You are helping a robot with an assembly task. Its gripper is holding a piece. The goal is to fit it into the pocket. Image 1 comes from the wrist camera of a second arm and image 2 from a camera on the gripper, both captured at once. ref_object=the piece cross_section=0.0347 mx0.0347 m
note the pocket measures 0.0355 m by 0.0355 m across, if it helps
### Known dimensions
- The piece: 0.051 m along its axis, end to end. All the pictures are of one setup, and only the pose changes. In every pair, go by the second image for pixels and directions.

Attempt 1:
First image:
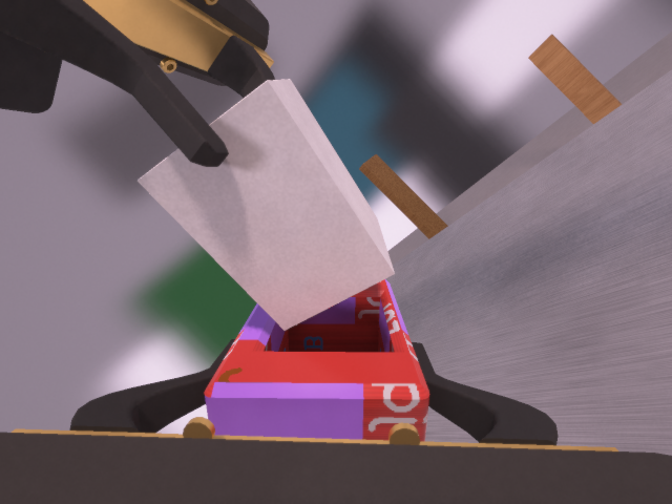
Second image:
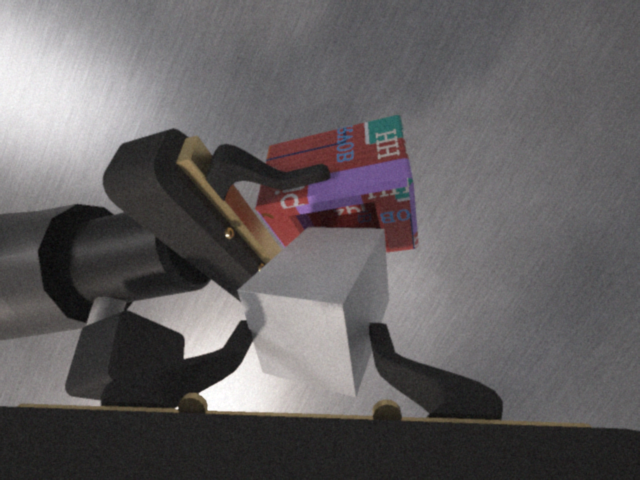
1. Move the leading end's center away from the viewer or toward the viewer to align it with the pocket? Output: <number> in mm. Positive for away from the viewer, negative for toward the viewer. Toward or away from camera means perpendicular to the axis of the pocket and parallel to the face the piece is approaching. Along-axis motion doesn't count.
-1.1
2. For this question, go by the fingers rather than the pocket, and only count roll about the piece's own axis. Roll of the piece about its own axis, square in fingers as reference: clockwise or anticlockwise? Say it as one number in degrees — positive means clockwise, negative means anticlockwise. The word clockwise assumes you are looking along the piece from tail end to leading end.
-8
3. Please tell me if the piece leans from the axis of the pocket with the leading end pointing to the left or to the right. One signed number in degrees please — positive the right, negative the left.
19
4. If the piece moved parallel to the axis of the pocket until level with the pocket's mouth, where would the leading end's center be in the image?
[348, 236]

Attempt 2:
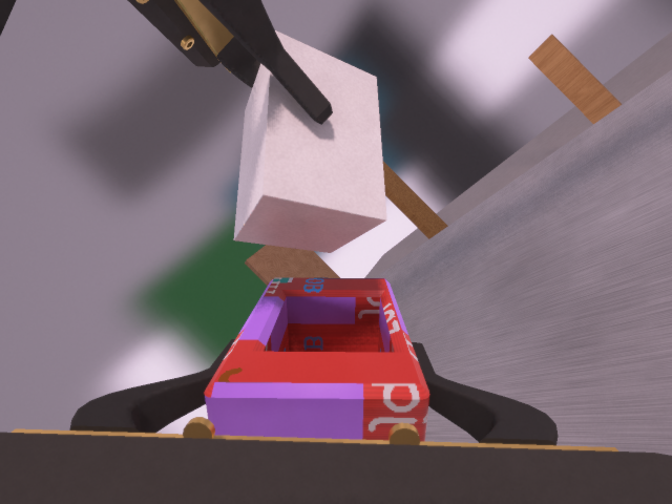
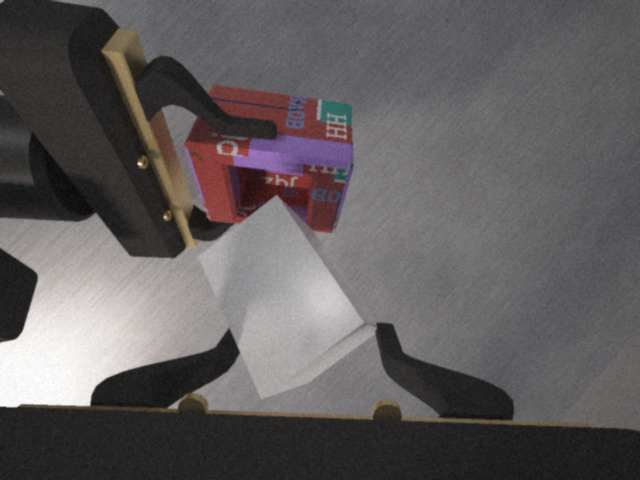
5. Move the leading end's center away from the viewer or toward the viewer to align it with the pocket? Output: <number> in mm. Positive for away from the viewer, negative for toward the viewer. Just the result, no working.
7.6
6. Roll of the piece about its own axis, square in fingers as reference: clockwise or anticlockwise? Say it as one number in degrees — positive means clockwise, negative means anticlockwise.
-19
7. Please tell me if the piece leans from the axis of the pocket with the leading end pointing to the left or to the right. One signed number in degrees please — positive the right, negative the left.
-33
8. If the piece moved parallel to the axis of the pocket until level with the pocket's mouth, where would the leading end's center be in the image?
[271, 189]

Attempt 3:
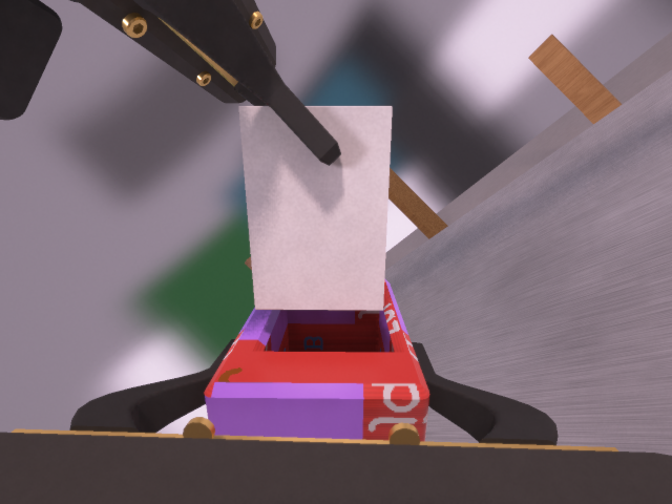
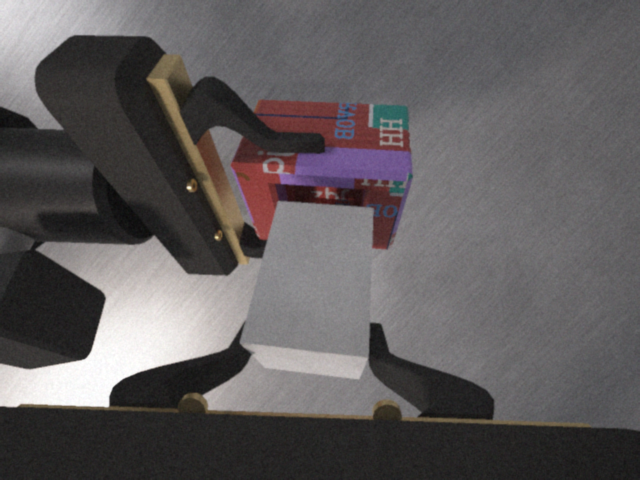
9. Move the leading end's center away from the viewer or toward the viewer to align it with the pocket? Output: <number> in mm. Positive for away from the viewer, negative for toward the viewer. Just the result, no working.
3.1
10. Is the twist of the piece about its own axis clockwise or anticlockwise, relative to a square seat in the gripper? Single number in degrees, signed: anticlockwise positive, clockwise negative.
0
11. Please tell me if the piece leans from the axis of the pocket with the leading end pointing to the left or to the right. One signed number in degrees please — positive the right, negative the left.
0
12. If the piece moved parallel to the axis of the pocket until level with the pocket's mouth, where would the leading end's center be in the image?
[328, 214]

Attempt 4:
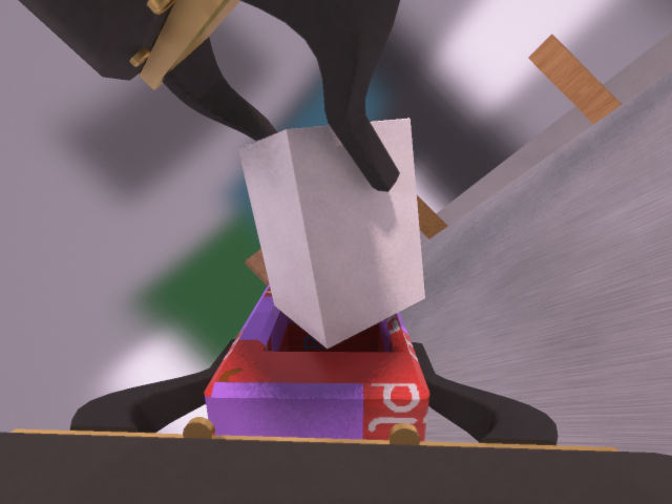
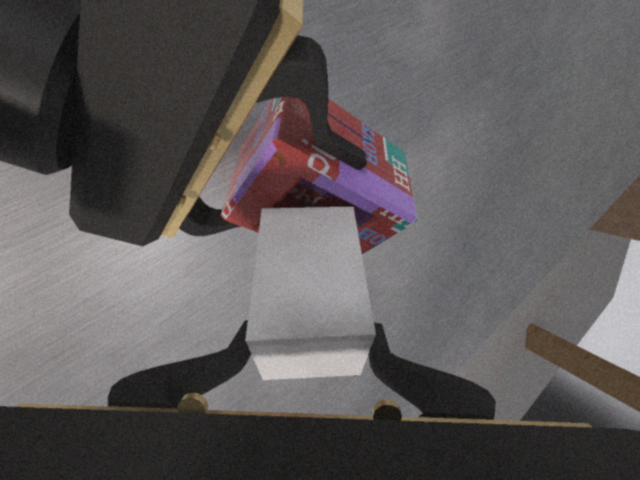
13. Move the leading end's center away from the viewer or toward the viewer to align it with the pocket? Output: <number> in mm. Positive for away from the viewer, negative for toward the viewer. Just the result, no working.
-4.0
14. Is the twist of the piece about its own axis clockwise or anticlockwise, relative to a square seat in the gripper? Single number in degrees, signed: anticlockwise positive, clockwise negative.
-3
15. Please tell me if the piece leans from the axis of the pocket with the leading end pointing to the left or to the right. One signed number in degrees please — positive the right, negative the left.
-5
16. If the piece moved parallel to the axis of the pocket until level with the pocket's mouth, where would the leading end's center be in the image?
[309, 229]

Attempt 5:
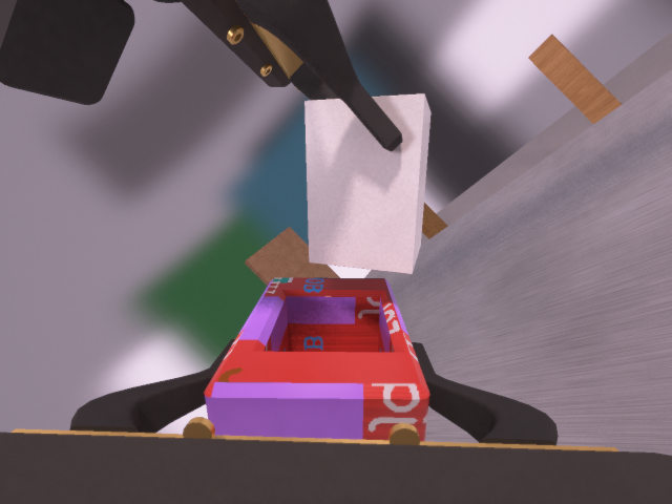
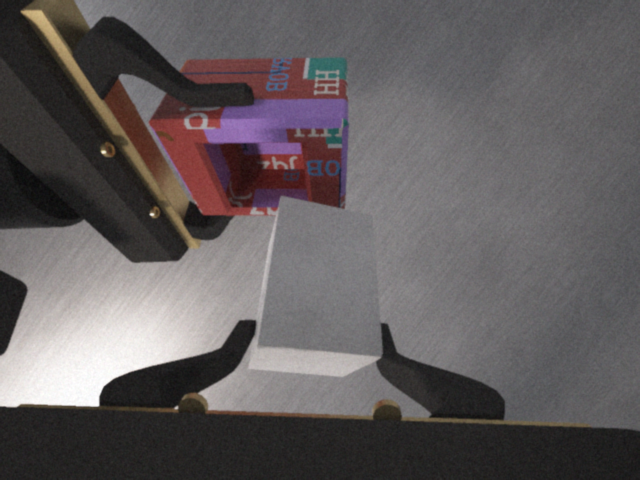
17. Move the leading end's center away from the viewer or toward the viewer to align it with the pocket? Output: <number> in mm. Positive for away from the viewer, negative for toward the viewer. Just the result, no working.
-8.9
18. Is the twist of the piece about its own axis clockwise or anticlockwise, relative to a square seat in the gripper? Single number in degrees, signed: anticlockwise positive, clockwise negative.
-18
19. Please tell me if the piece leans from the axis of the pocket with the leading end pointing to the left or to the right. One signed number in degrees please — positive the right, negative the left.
0
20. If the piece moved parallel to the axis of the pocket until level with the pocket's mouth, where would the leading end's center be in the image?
[317, 205]

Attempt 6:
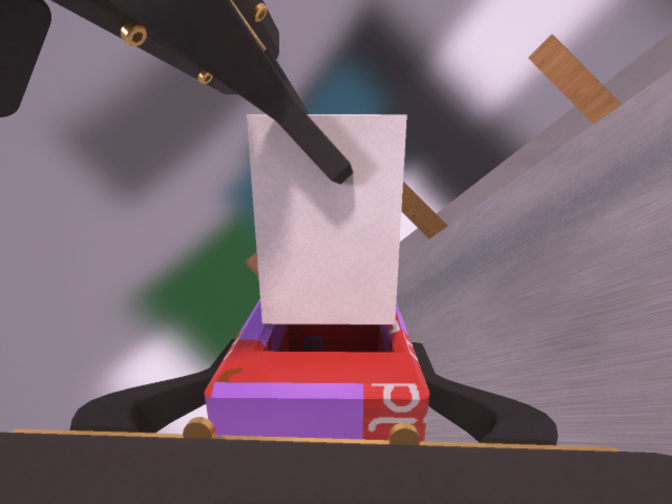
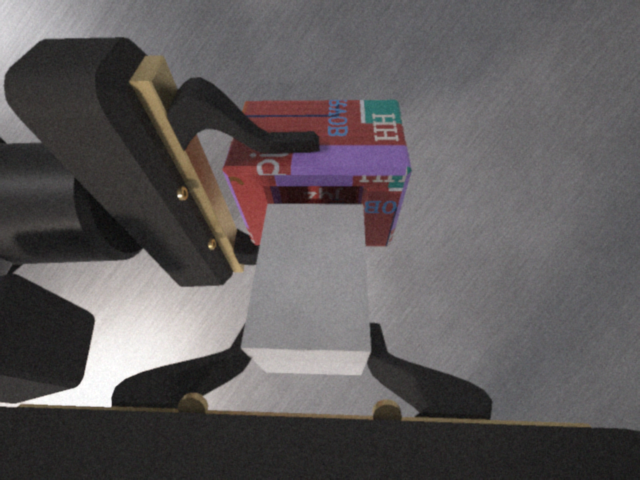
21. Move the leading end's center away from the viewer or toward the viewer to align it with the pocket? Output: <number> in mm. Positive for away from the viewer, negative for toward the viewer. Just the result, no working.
0.0
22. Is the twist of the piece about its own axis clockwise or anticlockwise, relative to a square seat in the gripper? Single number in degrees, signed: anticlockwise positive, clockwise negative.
0
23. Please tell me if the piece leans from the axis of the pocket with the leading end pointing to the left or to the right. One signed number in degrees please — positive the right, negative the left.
0
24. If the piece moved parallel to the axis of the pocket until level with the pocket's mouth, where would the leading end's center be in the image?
[318, 218]
